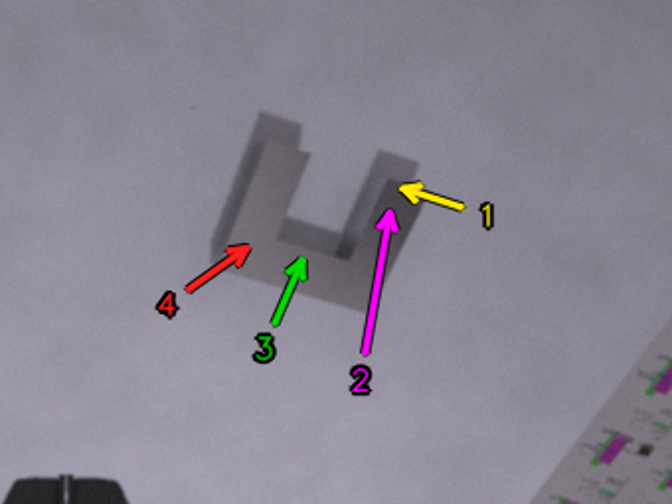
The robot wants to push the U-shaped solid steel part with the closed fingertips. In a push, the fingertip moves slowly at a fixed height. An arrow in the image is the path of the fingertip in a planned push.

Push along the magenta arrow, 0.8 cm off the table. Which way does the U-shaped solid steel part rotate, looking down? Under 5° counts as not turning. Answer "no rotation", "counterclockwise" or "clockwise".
counterclockwise
